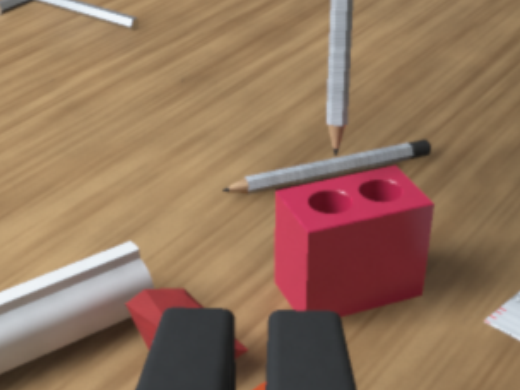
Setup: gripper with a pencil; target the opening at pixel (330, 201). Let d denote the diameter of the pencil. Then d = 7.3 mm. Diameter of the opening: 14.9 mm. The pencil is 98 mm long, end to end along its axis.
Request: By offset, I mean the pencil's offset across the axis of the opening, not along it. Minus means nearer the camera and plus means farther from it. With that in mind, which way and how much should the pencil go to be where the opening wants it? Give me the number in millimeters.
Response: -16.4 mm
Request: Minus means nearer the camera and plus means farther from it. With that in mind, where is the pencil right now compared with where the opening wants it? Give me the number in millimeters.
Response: +16.4 mm
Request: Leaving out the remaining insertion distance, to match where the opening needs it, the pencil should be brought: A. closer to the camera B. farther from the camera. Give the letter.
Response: A
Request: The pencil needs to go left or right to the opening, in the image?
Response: Left
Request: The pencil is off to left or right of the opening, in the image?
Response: Right
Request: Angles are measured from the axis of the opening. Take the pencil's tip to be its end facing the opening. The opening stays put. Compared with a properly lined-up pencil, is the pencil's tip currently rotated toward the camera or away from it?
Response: The tip is rotated 20.9° toward the camera.
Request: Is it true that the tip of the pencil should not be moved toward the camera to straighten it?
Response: Yes
